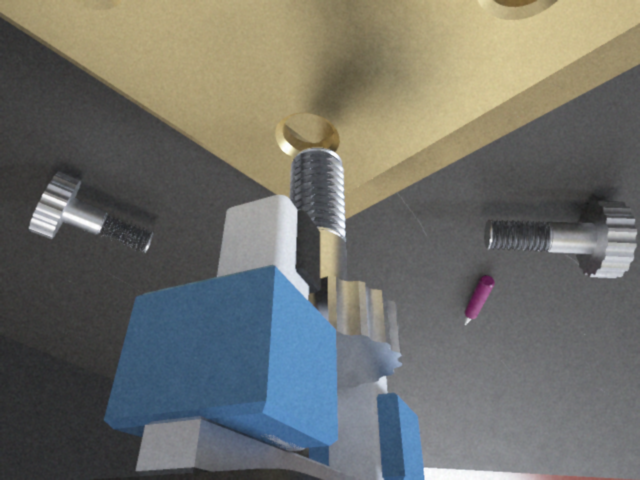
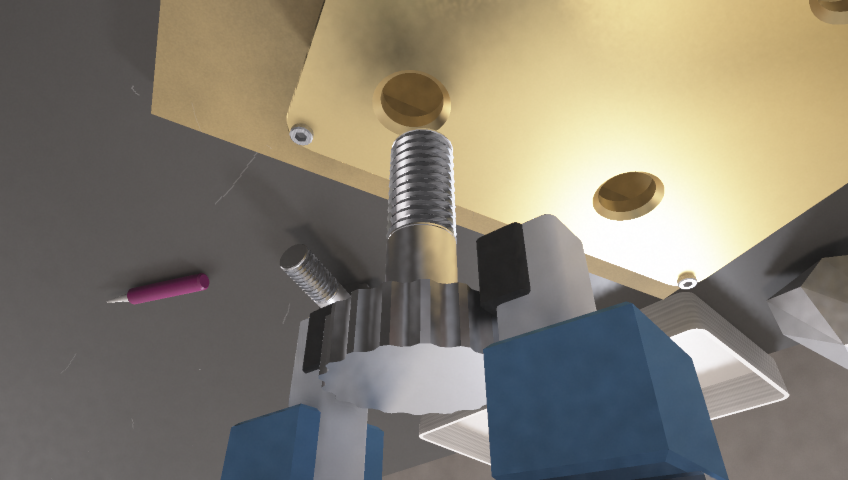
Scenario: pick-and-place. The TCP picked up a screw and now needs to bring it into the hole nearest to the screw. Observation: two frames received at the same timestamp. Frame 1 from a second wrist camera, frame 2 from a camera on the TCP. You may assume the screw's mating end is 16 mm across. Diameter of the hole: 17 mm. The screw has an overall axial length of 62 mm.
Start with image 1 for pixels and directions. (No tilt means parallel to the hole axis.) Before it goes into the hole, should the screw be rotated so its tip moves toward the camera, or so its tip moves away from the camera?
It should be rotated so its tip moves toward the camera.
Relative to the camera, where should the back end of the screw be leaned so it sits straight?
Away from the camera
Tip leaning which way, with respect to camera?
Away from the camera.
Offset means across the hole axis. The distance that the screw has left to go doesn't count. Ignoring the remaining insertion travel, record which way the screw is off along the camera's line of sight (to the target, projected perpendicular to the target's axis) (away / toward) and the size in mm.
Toward, 2.7 mm
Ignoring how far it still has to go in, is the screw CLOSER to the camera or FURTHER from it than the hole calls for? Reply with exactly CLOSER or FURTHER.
CLOSER
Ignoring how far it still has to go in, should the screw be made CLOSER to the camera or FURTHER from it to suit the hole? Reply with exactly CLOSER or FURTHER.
FURTHER
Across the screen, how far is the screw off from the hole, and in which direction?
4.5 mm to the right
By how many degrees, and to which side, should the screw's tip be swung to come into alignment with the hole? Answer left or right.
7 degrees, right
